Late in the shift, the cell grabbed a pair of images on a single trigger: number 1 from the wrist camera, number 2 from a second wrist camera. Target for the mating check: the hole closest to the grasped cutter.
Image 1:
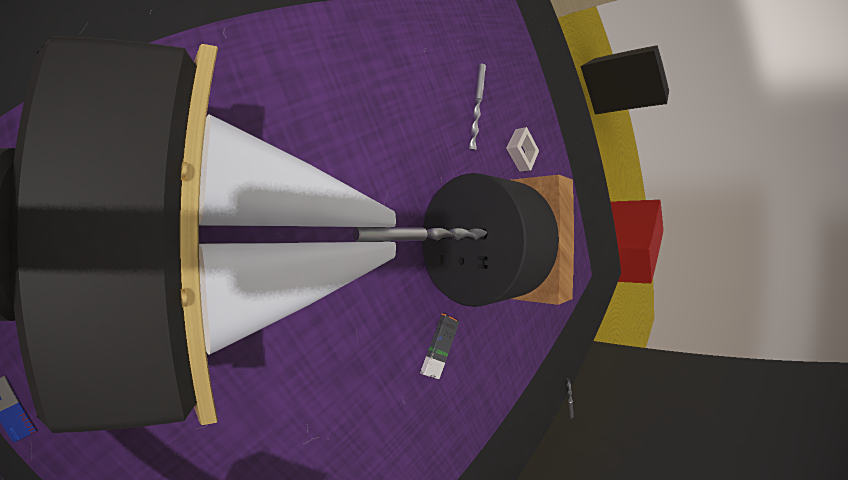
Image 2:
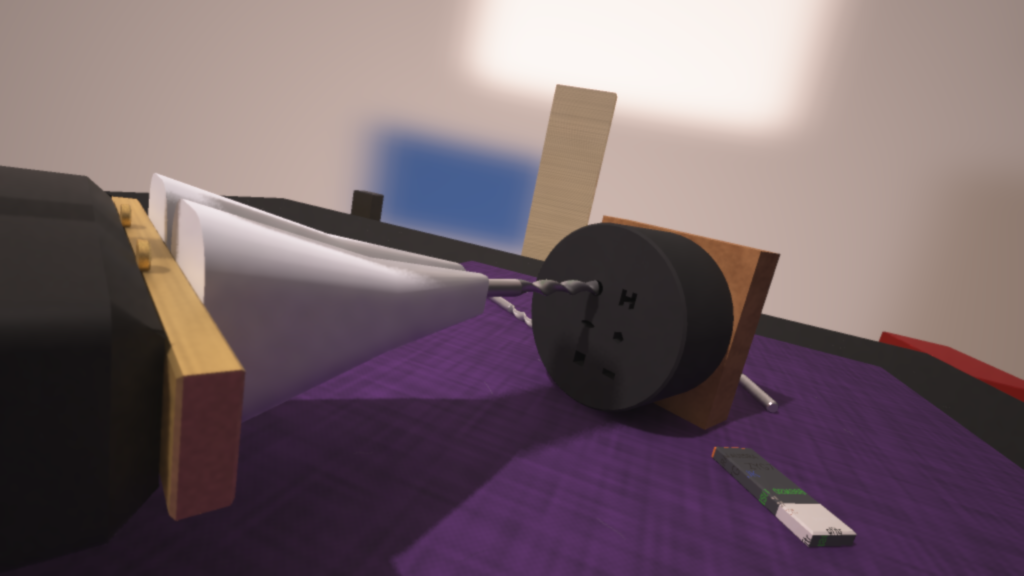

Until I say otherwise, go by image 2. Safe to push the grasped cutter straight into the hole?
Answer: Yes. It's lined up and straight, so push it straight in.
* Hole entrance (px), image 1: (482, 234)
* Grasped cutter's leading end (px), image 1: (482, 234)
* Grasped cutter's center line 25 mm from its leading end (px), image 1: (450, 234)
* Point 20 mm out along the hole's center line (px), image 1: (457, 234)
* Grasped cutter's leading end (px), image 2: (596, 287)
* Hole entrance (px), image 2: (596, 288)
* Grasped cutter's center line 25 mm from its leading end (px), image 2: (552, 287)
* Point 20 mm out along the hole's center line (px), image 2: (562, 288)
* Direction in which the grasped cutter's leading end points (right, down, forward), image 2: [0.73, 0.00, 0.68]
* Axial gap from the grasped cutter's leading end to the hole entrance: 0 mm
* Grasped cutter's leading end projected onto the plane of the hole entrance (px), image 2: (596, 287)
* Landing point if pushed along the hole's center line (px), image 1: (482, 234)
